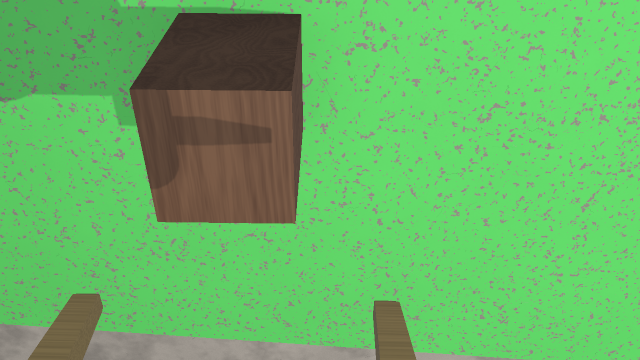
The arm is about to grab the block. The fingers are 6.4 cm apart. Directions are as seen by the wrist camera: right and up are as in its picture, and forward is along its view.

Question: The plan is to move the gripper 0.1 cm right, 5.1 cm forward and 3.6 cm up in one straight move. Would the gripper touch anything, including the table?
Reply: No.

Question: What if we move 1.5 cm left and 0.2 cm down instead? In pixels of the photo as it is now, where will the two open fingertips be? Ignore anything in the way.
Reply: [37, 308] and [310, 315]

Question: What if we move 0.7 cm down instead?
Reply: [101, 330] and [373, 336]
